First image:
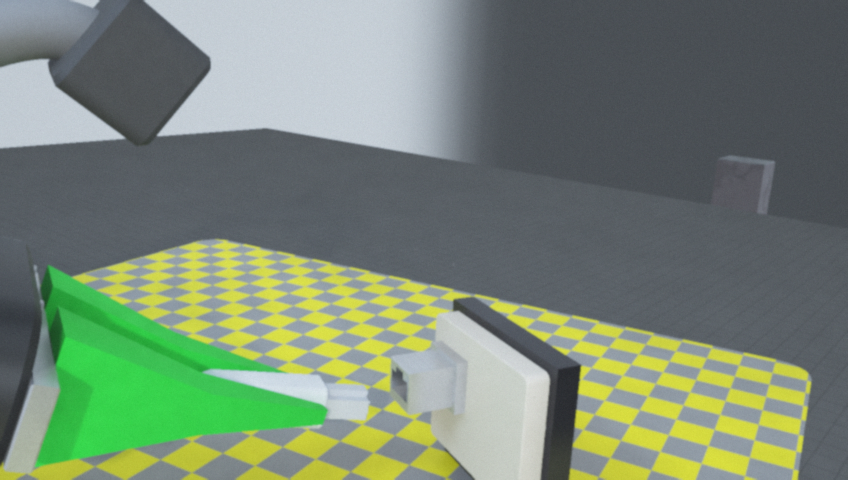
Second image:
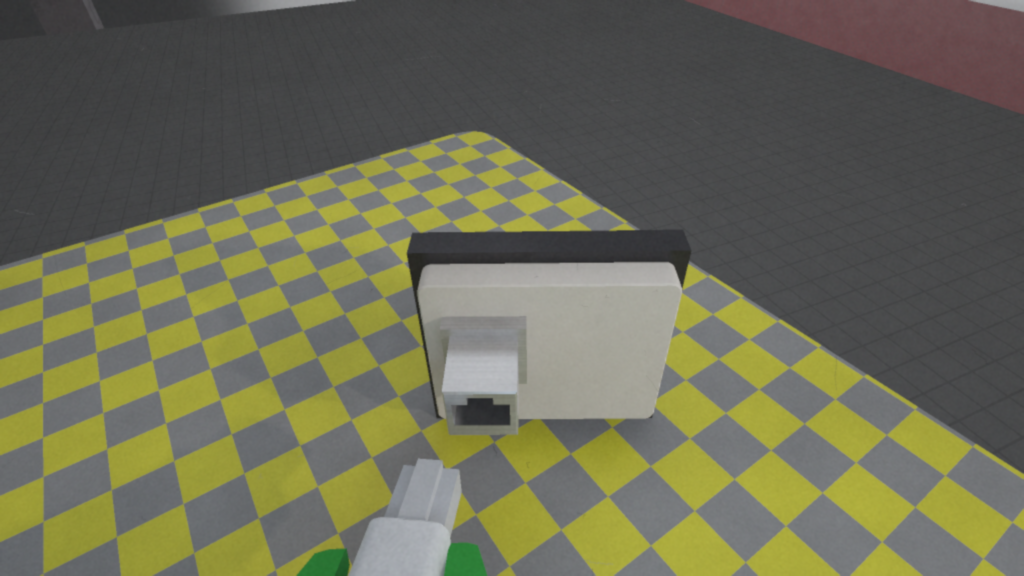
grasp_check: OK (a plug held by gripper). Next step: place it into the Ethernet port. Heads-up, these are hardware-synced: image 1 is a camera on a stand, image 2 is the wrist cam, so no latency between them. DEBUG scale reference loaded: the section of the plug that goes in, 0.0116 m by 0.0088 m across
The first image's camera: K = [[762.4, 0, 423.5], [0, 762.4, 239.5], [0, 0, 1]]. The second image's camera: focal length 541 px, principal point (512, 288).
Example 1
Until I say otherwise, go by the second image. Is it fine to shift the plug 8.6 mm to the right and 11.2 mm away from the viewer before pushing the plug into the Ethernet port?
Not yet. That move goes the wrong way. Swing the plug's rear end 7° to the right and 9° away from the viewer, pivoting on its tip. Shift the plug 8.6 mm to the right and 11.2 mm toward the viewer. Then push it straight in.
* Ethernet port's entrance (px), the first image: (399, 385)
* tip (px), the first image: (363, 403)
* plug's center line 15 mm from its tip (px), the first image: (320, 401)
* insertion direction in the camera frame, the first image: [0.90, -0.08, 0.44]
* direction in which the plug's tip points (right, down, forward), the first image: [0.92, 0.12, 0.38]
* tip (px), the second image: (433, 477)
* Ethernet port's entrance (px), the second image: (481, 415)
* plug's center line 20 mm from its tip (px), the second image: (404, 568)
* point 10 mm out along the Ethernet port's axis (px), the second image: (478, 457)
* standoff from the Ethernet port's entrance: 8.3 mm
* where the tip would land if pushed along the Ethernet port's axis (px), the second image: (437, 442)
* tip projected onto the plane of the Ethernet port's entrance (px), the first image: (385, 399)
